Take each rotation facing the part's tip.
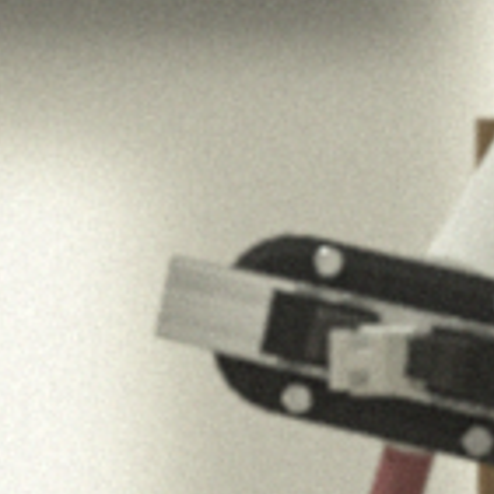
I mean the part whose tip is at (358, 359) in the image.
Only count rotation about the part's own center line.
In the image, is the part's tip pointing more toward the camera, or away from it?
toward

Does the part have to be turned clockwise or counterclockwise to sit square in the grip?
clockwise

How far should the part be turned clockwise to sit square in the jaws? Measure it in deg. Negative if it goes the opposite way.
14
